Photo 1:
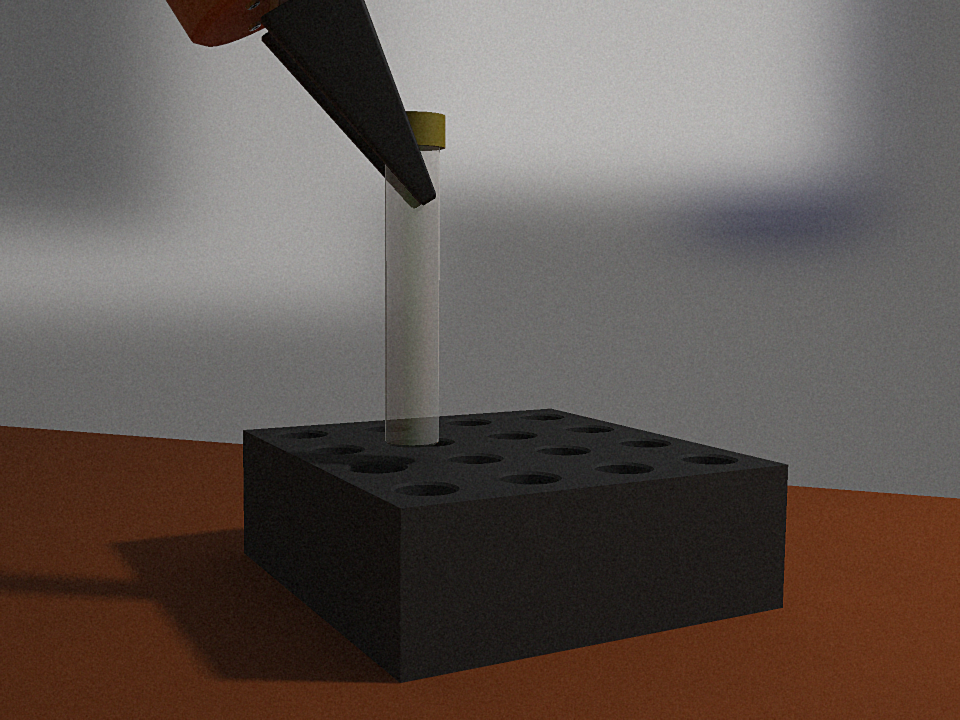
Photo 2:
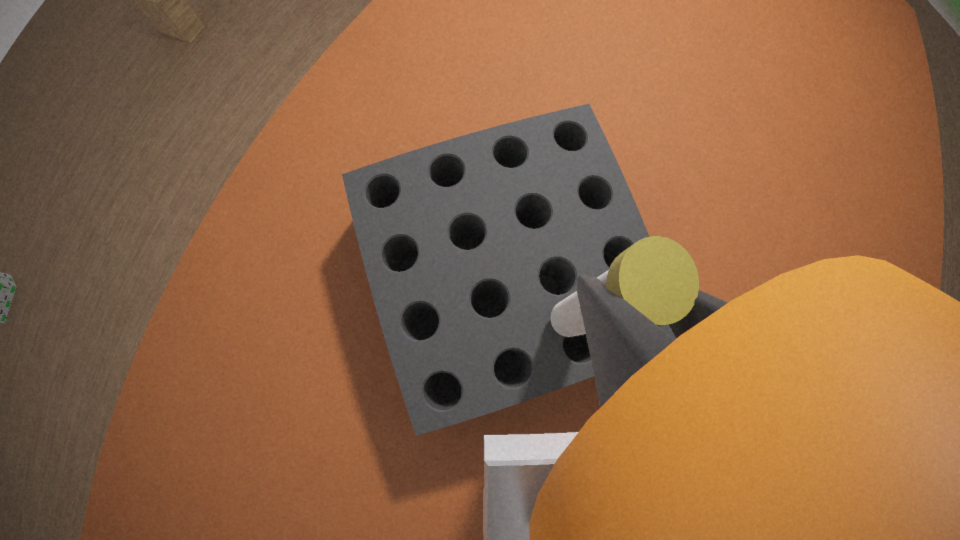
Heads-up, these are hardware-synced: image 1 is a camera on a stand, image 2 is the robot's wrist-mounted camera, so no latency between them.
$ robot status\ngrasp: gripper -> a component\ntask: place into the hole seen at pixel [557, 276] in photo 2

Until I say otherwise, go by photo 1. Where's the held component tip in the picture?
(411, 443)

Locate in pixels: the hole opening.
(473, 458)

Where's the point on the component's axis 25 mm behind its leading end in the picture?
(412, 375)

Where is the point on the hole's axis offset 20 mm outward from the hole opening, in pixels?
(474, 404)

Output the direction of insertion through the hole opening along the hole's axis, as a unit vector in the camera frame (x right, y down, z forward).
[-0.01, 1.00, 0.10]

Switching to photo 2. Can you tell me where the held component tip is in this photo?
(568, 318)

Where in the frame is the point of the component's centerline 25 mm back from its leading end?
(579, 313)

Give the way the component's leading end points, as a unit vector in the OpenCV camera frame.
[0.00, 0.19, 0.98]

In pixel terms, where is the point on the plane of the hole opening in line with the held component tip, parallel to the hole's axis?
(565, 319)

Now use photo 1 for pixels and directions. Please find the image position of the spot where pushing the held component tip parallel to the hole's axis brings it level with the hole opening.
(411, 461)

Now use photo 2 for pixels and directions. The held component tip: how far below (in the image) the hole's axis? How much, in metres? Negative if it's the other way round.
0.0237

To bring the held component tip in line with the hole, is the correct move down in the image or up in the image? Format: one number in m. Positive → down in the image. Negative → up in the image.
-0.0237

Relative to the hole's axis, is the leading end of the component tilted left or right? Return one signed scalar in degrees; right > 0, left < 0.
0

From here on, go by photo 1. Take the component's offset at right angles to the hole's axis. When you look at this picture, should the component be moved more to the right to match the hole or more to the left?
right
